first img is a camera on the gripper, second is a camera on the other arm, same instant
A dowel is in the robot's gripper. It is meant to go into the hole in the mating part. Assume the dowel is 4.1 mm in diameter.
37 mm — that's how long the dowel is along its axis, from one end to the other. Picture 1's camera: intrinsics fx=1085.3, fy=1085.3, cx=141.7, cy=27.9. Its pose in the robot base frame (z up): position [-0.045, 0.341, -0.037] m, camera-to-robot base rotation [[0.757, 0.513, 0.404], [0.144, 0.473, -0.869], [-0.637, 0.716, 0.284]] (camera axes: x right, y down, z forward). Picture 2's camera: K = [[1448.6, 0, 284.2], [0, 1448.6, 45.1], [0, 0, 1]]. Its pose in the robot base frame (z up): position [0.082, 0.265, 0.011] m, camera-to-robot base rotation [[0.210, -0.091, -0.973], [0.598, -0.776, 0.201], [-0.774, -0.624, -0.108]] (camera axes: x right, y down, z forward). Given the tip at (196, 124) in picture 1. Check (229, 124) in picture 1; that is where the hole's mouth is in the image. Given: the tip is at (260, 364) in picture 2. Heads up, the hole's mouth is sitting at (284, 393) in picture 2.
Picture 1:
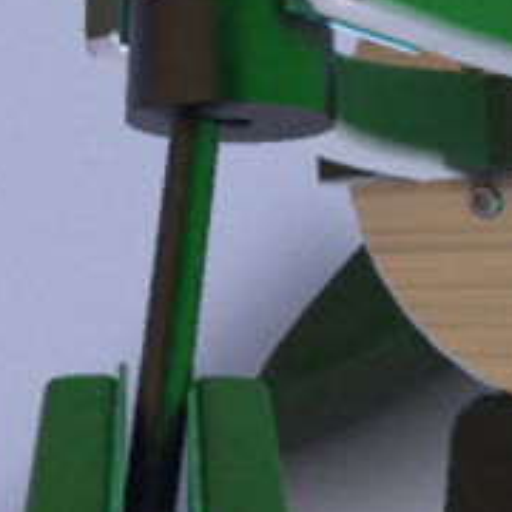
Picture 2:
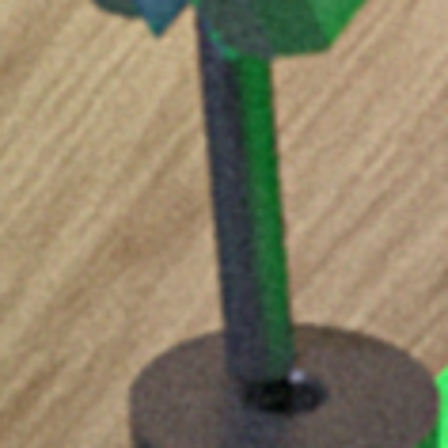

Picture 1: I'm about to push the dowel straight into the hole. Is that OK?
Not yet. Tilt the dowel's back end 6° right, pivoting on its tip. Move the dowel 2.7 mm right and 1.2 mm farther from the camera. Then push it straight in.
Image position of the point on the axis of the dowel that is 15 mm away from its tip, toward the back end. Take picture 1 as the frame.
(173, 310)
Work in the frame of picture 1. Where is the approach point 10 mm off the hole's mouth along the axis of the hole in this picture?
(227, 245)
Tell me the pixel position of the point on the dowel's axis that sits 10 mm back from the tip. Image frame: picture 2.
(246, 199)
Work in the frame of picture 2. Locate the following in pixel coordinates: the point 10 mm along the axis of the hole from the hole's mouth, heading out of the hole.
(284, 227)
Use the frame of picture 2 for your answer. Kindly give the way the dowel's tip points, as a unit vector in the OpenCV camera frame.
[0.08, 0.97, 0.21]
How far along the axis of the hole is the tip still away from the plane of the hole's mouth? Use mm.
0.4 mm
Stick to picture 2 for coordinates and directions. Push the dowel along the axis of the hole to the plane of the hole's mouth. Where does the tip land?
(260, 370)
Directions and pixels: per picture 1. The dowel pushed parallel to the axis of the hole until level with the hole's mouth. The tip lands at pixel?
(196, 120)
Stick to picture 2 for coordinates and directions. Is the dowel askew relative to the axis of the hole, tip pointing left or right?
Right
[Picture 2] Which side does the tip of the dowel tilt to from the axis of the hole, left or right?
Right
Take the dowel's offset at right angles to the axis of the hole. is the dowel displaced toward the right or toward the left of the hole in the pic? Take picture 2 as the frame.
toward the left
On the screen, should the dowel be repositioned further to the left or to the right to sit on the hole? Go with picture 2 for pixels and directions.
It should be repositioned further to the right.
